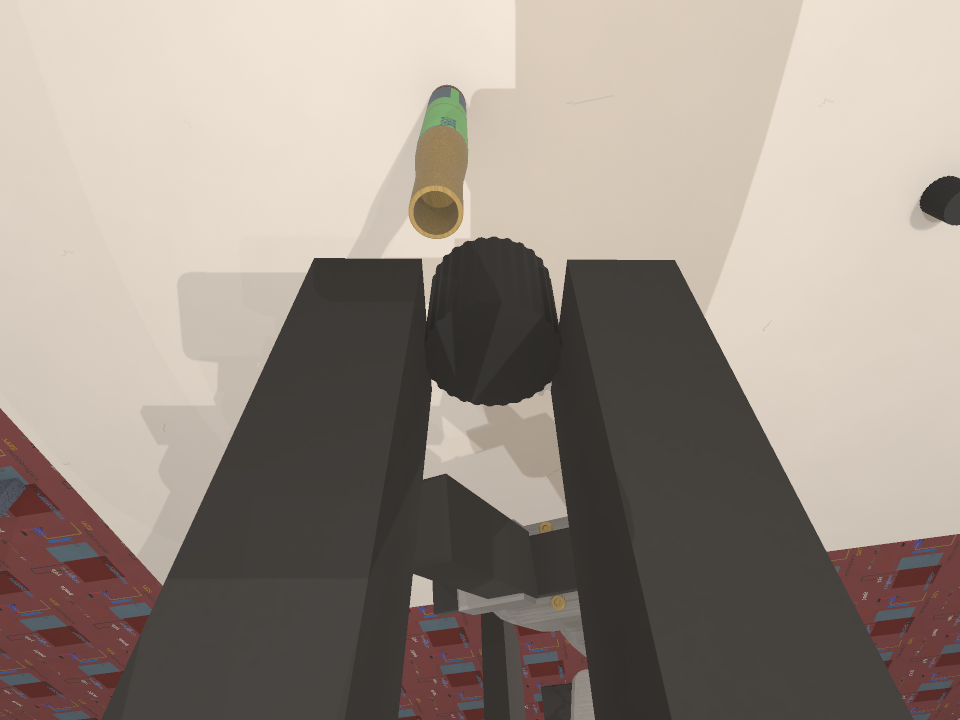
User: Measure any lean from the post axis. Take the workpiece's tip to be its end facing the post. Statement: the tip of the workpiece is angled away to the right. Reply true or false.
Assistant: true

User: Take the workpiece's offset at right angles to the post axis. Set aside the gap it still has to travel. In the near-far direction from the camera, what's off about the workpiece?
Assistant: It's too near the camera.

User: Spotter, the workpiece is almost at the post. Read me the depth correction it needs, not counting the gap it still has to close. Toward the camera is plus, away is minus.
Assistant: -3 mm

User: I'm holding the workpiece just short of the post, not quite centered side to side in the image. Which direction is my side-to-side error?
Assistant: Rightward.

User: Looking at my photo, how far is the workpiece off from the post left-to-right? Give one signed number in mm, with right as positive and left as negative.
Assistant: +10 mm

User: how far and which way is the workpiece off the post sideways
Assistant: 10 mm right

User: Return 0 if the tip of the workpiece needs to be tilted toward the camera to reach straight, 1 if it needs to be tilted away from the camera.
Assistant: 1

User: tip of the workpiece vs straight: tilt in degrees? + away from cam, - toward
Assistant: -6°
